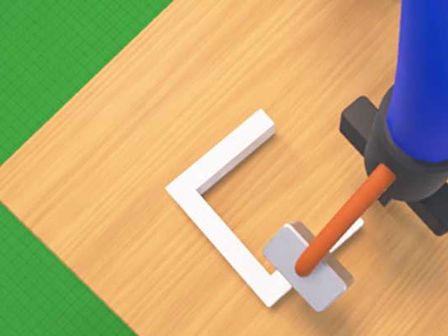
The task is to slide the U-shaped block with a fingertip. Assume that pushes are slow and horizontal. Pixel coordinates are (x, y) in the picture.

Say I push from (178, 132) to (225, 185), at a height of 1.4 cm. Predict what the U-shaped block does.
It slides along with almost no turn.
